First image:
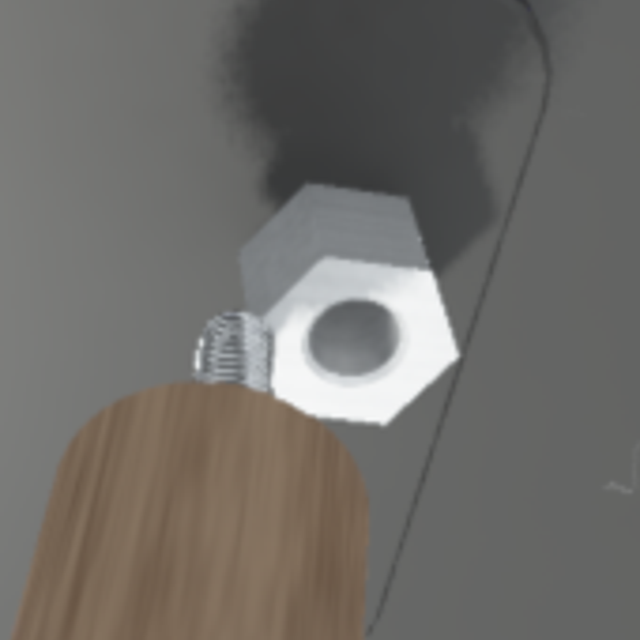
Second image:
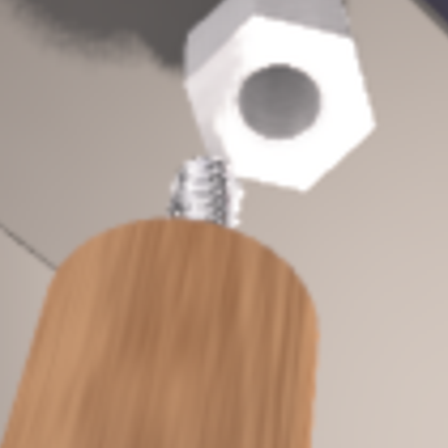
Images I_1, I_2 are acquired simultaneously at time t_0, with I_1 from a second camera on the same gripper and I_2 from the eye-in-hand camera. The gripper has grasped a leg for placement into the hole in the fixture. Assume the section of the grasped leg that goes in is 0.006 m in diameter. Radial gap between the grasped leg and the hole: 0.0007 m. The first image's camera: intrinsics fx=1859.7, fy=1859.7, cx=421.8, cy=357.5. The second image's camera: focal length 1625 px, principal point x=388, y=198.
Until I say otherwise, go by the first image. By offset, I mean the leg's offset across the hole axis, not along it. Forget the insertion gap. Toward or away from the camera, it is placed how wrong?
Too much toward the camera
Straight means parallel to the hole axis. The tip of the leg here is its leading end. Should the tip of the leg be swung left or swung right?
It should be swung left.
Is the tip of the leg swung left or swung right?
It's swung right.
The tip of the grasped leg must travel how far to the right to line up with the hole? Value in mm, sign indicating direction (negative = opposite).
9
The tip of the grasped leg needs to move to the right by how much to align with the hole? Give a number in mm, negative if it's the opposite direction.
9
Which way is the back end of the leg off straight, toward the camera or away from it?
Toward the camera, by 2°.
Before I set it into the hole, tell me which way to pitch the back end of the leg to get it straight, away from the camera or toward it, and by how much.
Away from the camera by 2°
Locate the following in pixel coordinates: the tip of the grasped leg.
x=239, y=341
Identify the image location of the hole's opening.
x=355, y=342
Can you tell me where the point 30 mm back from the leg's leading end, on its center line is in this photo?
x=196, y=602
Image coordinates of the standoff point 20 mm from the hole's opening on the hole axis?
x=393, y=502
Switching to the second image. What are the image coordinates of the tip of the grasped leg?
x=208, y=183
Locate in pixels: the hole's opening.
x=280, y=105
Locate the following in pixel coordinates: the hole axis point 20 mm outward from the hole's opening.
x=288, y=206
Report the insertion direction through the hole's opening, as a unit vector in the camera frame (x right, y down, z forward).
[-0.09, -0.44, 0.89]
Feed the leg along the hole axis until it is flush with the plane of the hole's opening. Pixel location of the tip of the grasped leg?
x=208, y=176
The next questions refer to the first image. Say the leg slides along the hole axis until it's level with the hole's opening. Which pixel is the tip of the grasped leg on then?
x=238, y=331
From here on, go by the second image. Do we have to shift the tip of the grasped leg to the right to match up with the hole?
yes
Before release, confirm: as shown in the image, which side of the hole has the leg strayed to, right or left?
Left
